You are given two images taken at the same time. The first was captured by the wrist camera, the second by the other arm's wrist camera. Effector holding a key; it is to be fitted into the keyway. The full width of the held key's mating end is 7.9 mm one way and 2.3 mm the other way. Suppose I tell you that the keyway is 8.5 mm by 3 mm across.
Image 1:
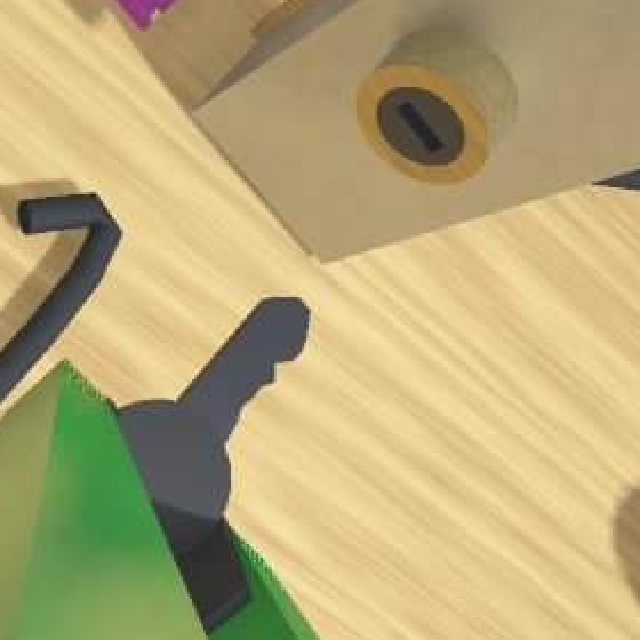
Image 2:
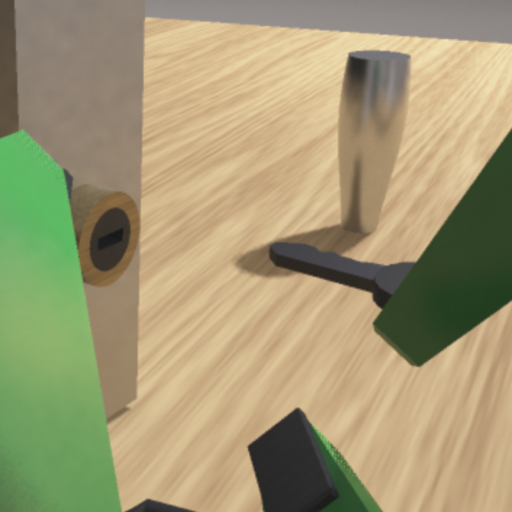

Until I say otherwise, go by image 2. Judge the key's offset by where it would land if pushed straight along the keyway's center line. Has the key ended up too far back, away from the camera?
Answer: No
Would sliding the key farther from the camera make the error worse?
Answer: No
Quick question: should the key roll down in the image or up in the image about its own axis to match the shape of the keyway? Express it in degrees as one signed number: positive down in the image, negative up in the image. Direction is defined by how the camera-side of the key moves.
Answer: 0
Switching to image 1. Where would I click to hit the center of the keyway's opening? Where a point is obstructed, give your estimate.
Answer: (419, 127)
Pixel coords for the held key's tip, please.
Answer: (299, 305)
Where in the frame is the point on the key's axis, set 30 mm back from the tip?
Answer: (153, 480)
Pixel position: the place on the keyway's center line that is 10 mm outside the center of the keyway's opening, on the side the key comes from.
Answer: (381, 173)
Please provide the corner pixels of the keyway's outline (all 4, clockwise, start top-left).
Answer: (394, 108), (408, 101), (444, 146), (430, 152)
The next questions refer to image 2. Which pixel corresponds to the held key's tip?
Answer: (272, 249)
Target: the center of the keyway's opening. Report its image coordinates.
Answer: (110, 239)
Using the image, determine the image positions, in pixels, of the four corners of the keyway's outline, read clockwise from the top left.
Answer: (97, 238), (122, 227), (122, 240), (97, 251)
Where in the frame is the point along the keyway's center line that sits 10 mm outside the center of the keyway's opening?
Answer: (148, 250)
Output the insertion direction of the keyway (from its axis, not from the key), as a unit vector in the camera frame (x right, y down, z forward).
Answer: [-0.77, -0.25, 0.58]
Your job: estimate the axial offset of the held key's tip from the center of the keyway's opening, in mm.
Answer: 38.2 mm
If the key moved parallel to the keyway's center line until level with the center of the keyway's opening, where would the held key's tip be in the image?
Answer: (110, 206)
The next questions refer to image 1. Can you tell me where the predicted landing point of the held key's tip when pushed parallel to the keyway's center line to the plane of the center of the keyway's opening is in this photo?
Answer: (456, 109)
